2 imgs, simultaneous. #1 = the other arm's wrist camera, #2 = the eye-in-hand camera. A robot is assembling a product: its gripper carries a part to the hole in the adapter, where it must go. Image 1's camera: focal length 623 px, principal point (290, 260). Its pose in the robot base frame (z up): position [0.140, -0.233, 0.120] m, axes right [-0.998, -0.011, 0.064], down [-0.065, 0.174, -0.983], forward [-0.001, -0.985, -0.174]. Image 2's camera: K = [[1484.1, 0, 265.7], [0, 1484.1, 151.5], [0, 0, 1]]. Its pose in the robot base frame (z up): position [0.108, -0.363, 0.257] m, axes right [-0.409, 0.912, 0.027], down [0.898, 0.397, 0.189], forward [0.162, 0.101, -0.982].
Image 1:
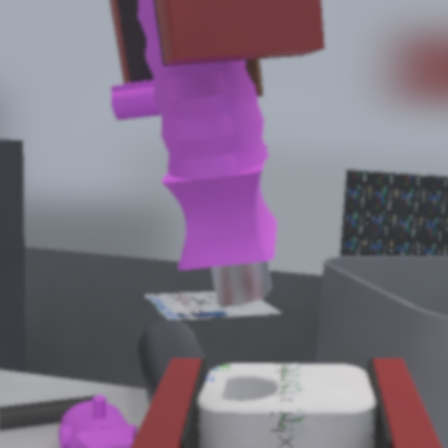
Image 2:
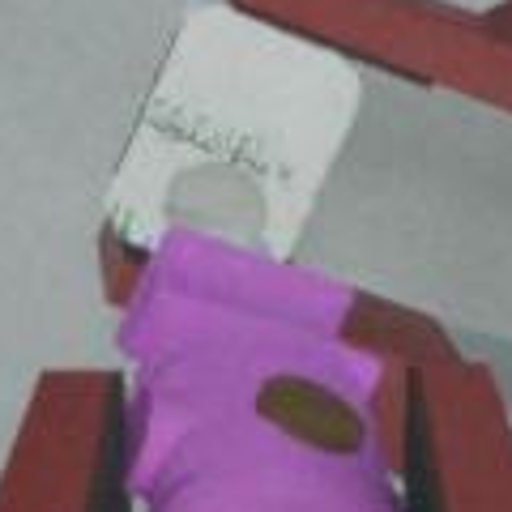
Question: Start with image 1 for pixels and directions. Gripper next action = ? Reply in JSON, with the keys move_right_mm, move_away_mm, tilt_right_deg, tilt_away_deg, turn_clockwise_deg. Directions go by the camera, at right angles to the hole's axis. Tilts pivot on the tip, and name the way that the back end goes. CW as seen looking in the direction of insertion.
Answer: {"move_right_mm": 0.7, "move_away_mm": 2.1, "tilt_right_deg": 7, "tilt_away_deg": 11, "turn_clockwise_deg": 0}

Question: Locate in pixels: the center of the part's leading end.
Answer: (239, 292)

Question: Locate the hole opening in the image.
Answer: (244, 386)

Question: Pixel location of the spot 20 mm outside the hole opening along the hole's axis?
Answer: (242, 285)

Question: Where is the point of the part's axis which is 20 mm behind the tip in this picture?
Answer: (222, 187)

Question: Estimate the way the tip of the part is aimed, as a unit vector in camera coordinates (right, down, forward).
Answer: [0.11, 0.93, 0.36]

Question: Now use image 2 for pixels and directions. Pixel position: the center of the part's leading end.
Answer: (224, 272)

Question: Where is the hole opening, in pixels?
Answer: (213, 212)

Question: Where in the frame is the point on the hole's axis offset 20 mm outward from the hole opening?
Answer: (208, 263)

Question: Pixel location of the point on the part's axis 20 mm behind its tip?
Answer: (245, 368)

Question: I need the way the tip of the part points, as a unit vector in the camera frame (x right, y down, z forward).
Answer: [-0.13, -0.41, 0.90]

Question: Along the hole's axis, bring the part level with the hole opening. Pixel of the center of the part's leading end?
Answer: (228, 222)

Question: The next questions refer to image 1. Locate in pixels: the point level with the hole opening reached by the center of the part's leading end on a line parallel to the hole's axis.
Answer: (240, 391)

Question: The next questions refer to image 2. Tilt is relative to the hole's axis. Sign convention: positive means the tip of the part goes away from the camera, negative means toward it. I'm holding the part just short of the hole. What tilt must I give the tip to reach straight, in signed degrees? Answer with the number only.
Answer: 10

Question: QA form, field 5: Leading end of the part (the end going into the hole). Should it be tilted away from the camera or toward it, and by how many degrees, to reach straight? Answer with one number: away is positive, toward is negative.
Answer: 10°
